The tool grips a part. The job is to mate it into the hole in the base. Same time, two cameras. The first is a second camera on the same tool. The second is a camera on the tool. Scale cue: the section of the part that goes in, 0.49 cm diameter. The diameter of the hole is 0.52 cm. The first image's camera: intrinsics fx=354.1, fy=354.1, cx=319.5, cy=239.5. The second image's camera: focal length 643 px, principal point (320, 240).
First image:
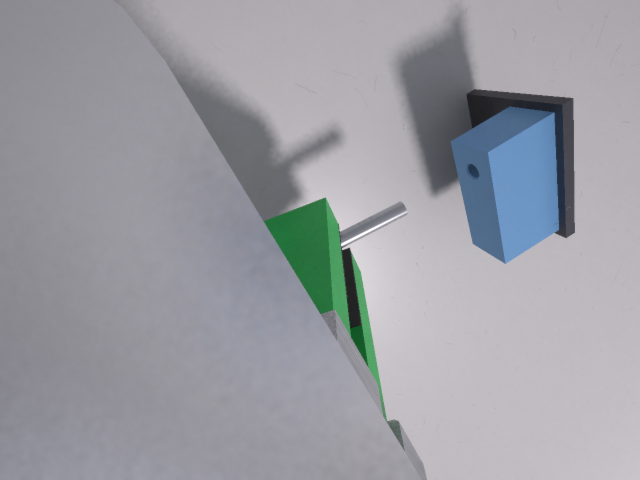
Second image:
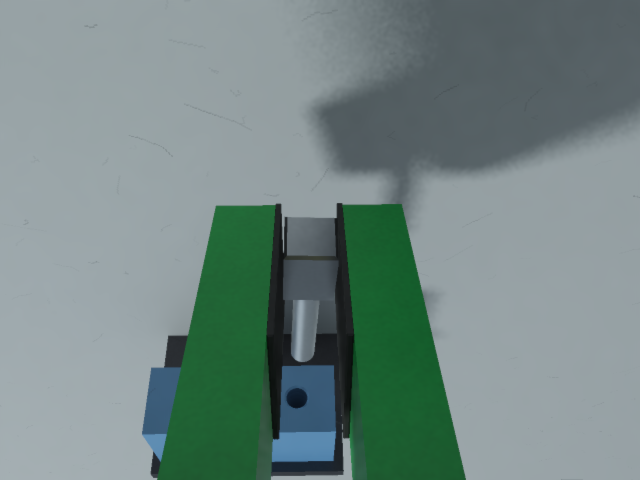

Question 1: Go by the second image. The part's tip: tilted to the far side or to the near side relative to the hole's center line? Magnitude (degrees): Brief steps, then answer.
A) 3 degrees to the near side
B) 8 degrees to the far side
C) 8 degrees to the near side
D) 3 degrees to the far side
If it were straight, the part would be seen about 25° from end-on
It's seen about 28° from end-on
Its back end leans 28 - 25 = 3° to the far side, so its tip points to the near side
Final answer: A
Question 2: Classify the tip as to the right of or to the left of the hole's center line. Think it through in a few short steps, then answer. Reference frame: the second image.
Tip at (302, 351), hole at (296, 397)
Gap along the axis ≈ 26.6 mm
Pushed straight in, it lands at (304, 397)
Its miss has a component of 7.2 px right
Scale that way ≈ 4.1 px/mm
Offset = 7.2 / 4.1 = 1.8 mm
Final answer: right
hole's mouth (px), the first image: (472, 171)
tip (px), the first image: (403, 208)
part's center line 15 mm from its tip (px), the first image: (361, 229)
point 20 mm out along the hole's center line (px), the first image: (421, 202)
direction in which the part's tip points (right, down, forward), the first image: [0.89, -0.45, 0.07]
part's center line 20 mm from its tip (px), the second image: (306, 300)
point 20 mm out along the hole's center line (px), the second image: (294, 364)
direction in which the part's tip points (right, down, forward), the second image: [-0.06, 0.61, 0.79]
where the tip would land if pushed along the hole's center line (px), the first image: (471, 167)
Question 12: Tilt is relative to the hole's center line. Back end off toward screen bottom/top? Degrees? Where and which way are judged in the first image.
Toward screen top, 4°
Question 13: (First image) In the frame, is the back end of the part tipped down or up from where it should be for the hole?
up
